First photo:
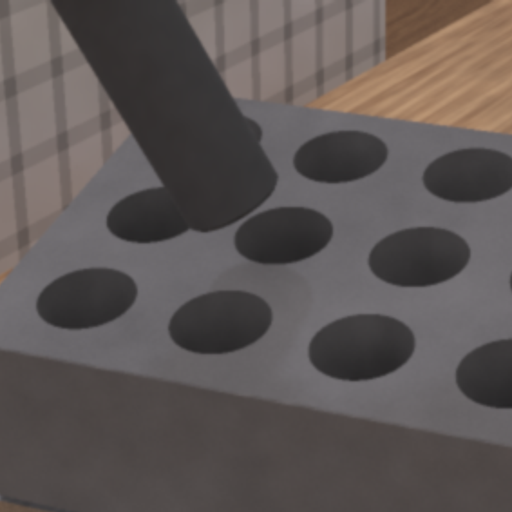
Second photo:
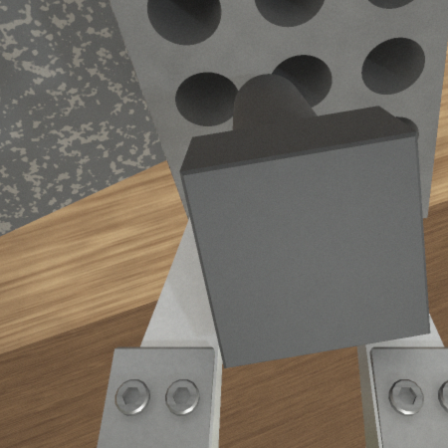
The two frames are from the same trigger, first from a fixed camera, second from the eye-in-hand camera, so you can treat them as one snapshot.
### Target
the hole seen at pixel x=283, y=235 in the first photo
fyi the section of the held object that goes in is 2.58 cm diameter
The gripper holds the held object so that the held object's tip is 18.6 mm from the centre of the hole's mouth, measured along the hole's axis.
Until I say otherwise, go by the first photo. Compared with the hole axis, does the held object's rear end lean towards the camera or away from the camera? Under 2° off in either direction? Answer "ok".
away
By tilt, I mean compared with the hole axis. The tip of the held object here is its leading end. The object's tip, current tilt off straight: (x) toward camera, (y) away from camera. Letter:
x
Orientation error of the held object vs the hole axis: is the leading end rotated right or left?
right
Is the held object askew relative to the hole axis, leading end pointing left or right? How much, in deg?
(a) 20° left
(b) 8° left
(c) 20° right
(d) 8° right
c
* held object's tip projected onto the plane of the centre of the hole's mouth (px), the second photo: (263, 82)
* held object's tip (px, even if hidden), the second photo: (268, 108)
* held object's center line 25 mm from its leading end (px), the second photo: (272, 122)
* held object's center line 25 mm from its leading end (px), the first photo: (185, 120)
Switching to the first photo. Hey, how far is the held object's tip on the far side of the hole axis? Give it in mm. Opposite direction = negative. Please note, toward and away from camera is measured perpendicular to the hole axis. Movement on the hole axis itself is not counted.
-10.9
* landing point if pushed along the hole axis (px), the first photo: (246, 265)
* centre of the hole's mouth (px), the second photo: (300, 83)
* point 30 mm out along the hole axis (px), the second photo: (313, 127)
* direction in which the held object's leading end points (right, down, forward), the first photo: [0.47, 0.76, 0.46]
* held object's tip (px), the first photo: (235, 204)
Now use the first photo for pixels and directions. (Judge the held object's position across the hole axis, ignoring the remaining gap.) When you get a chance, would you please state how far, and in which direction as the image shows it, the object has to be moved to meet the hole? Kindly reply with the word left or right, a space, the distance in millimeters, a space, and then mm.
right 10.8 mm
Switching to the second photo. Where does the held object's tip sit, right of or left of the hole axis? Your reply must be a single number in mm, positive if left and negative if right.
14.4
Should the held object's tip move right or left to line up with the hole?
right
